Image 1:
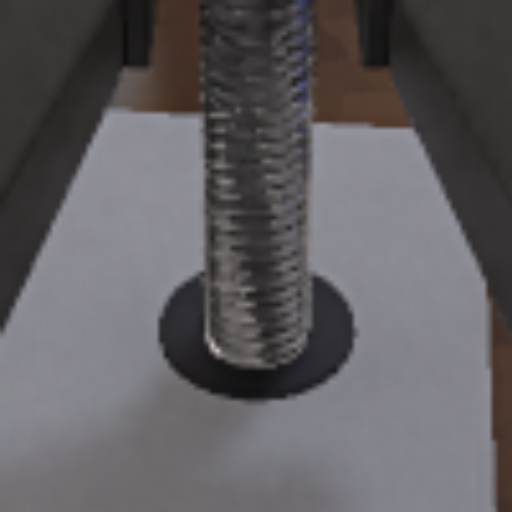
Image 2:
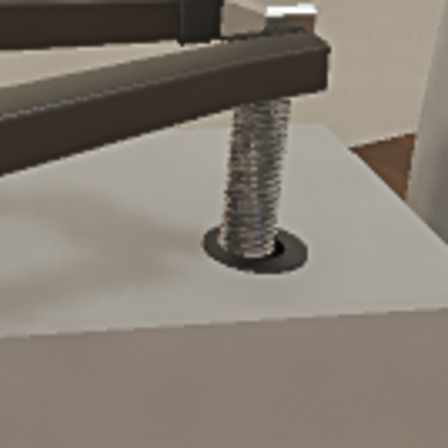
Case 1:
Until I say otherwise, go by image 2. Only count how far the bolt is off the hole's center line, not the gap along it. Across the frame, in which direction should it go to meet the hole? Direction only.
right
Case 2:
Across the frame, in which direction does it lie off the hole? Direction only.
left
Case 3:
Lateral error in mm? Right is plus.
-1.9 mm
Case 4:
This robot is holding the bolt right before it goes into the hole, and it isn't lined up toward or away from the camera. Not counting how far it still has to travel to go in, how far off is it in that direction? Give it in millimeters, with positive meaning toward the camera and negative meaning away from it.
+1.2 mm
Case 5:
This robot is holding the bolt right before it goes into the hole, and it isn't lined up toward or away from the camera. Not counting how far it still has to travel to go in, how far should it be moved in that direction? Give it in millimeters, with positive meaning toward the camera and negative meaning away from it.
-1.2 mm
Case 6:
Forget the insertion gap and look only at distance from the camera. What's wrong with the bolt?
Too close to the camera.
